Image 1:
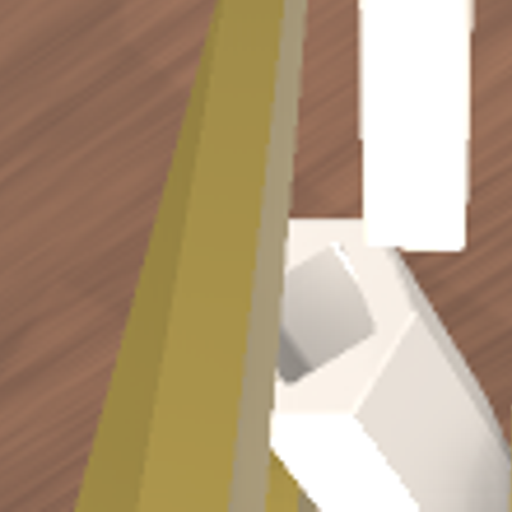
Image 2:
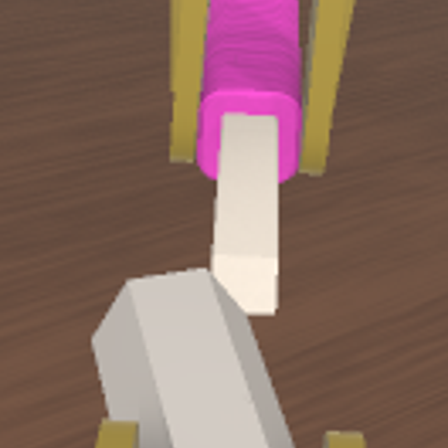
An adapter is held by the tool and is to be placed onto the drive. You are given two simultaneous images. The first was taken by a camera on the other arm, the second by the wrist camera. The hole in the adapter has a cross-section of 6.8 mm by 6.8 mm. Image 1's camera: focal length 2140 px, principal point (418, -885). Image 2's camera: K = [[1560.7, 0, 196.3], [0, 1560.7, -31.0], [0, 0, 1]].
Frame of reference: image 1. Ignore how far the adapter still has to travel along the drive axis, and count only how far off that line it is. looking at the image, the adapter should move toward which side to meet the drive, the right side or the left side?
the right side
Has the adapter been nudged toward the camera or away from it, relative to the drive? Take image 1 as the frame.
Toward it
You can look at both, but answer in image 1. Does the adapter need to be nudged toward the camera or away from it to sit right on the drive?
Away from it
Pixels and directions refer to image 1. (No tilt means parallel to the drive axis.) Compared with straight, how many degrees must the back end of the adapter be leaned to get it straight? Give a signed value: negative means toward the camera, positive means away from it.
-7°
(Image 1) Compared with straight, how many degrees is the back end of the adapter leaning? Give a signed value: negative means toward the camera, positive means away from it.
+7°
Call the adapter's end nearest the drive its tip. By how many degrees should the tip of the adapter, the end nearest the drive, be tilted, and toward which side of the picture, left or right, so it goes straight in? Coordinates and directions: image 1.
16° to the right
